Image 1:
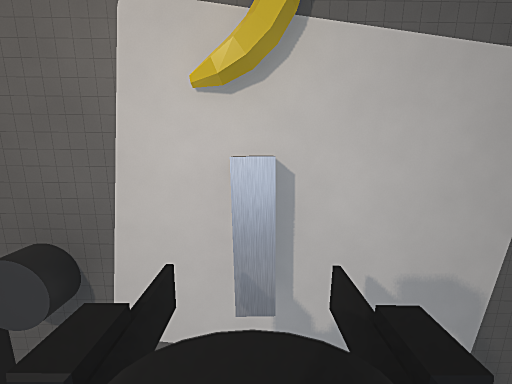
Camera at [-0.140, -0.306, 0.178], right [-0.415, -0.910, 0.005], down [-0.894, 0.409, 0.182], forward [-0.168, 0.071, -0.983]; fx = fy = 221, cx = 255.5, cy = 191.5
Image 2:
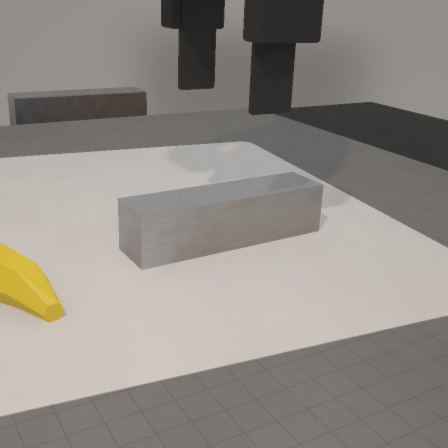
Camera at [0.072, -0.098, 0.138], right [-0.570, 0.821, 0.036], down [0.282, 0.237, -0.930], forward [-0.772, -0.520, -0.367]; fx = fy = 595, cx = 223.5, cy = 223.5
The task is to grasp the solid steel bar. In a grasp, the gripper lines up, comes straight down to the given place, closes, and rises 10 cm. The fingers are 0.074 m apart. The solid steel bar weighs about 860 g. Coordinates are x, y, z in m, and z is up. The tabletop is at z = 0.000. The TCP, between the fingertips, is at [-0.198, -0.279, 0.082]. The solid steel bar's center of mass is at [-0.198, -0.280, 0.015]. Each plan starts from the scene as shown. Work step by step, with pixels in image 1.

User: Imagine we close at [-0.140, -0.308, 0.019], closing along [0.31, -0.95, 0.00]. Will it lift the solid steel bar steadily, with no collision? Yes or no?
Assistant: Open fingertips: [218, 183] and [296, 111]
Their height above the table: 0.019 m
Way in: clear.
The fingers overlap it by 0.011 m from their tips.
They meet a corner or a slope.
That's too steep for friction to hold.
Answer: No

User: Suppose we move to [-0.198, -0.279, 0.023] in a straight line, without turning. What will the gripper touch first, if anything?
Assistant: Path of the gripper's tip: [253, 285] to [253, 238]
Height above the table: 0.082 m to 0.023 m
Nothing is in the way.
Answer: Nothing

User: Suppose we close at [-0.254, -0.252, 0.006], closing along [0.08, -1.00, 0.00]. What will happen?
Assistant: Open fingertips: [215, 316] and [289, 279]
Their height above the table: 0.006 m
Way in: clear.
The fingers overlap it by 0.024 m from their tips.
They meet a corner or a slope.
That's too steep for friction to hold.
Answer: It slips out of the fingers as they lift.

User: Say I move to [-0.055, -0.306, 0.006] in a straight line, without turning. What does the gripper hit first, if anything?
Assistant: Path of the gripper's tip: [253, 285] to [203, 37]
Height above the table: 0.082 m to 0.006 m
After 0.142 m, a finger hits the banana at [264, 44].
Answer: The banana

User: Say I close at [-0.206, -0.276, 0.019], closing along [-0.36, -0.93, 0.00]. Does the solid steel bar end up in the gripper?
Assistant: Open fingertips: [205, 249] and [301, 244]
Their height above the table: 0.019 m
Way in: clear.
The fingers overlap it by 0.011 m from their tips.
Width at the pads: 0.030 m
Once gripped, the pads press on it head-on.
Weight: about 860 g
Center of mass: [254, 234], 0.009 m horizontally from the middle of where it's gripped
The pads can hold that.
Answer: Yes
